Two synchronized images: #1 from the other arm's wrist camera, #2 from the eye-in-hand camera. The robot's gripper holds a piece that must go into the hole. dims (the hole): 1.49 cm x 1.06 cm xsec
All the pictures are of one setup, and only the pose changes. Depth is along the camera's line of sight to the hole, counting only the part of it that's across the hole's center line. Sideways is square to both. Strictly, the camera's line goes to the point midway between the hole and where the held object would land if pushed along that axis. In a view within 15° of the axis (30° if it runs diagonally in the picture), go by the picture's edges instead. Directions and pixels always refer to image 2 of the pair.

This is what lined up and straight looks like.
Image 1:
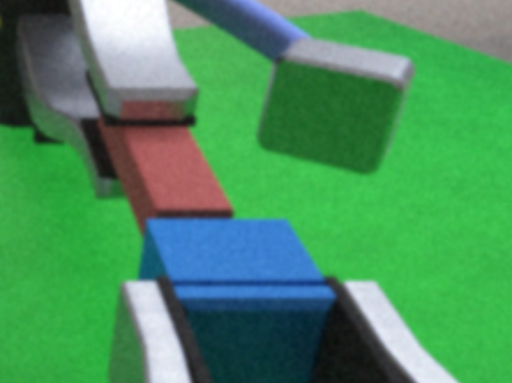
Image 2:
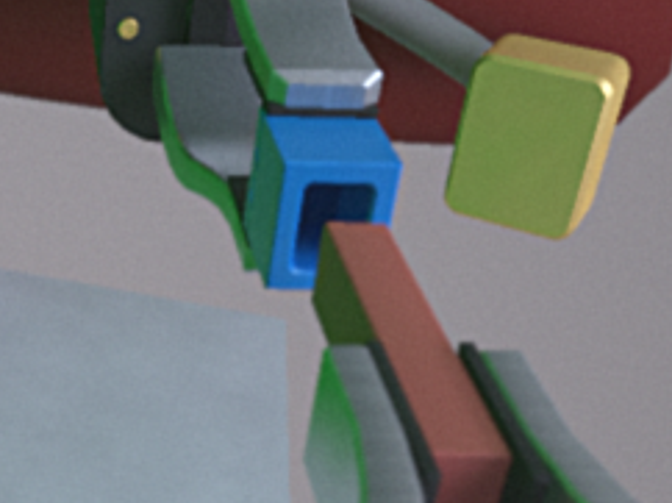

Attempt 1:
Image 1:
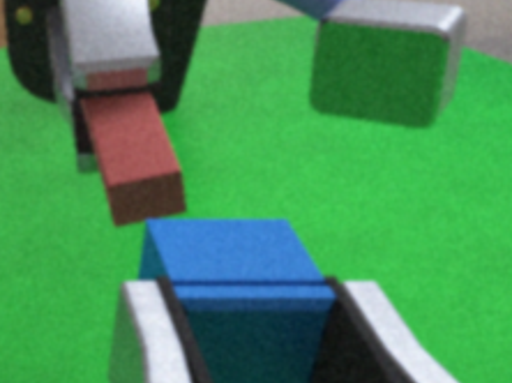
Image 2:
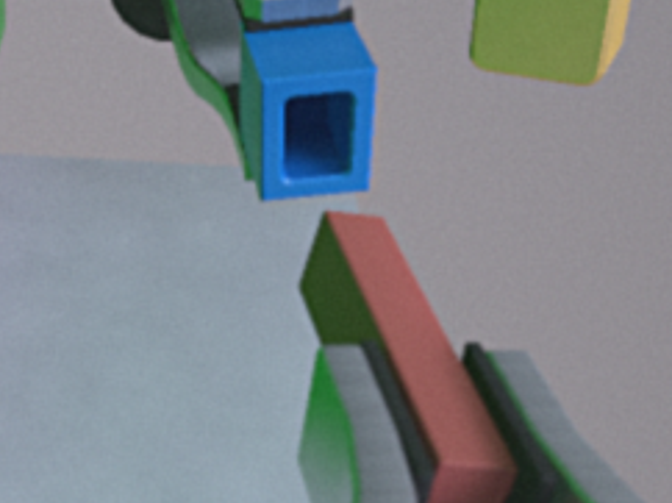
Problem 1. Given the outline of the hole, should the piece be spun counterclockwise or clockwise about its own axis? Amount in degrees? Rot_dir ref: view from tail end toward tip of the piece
15 degrees counterclockwise
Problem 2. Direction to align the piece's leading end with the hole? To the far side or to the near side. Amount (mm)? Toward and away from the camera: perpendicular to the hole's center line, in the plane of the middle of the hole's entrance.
3.3 mm to the near side
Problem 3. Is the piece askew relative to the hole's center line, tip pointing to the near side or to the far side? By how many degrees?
1 degree to the far side
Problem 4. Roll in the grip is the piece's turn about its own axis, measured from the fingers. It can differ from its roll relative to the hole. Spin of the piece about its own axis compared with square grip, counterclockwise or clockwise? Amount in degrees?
7 degrees clockwise
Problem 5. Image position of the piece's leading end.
(339, 253)
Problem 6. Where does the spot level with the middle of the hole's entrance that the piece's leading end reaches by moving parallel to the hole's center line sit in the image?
(305, 162)

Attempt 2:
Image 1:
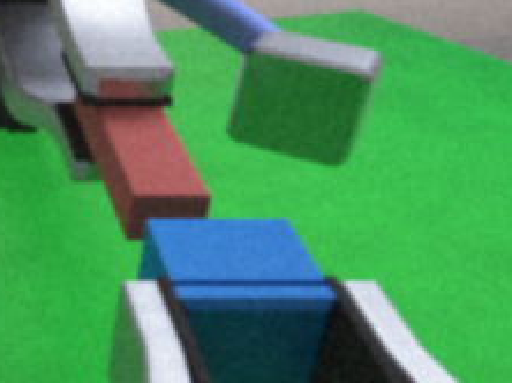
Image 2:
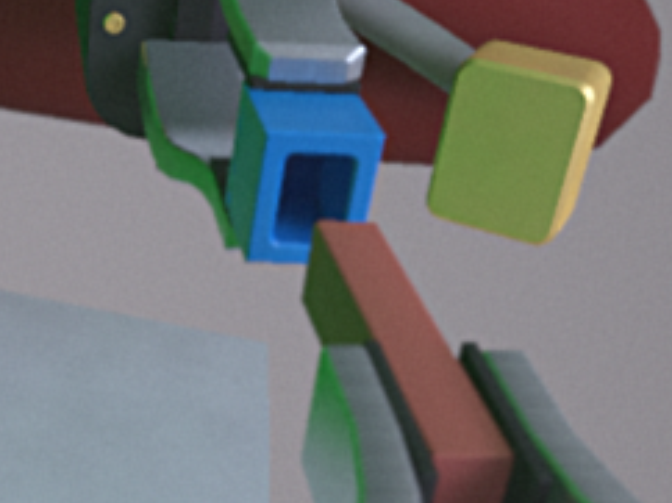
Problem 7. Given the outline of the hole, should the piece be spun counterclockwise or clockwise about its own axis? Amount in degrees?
1 degree clockwise
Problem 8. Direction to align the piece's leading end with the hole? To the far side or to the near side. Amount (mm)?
4.1 mm to the near side
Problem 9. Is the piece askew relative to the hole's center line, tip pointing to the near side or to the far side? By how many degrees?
3 degrees to the near side
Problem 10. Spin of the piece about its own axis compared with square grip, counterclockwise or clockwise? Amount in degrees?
0 degrees
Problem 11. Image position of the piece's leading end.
(338, 262)
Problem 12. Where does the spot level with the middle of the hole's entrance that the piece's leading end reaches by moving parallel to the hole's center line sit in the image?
(320, 224)

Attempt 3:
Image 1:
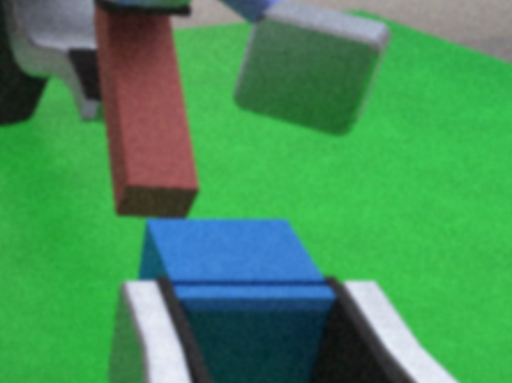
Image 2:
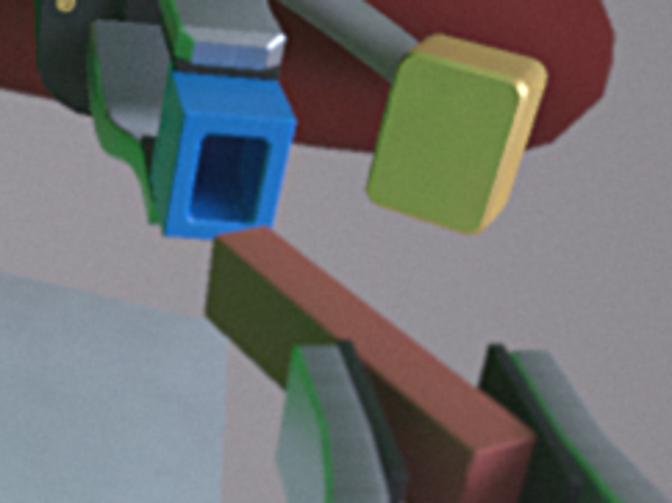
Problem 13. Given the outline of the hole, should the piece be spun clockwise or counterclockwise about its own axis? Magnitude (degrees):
4 degrees clockwise
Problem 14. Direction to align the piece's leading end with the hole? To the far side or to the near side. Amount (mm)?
1.3 mm to the near side
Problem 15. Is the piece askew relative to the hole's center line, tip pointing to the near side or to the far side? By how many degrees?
9 degrees to the near side
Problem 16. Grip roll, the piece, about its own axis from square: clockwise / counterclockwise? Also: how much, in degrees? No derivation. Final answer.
0 degrees
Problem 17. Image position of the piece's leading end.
(234, 271)
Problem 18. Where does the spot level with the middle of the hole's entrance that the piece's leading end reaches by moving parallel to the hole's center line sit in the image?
(211, 194)
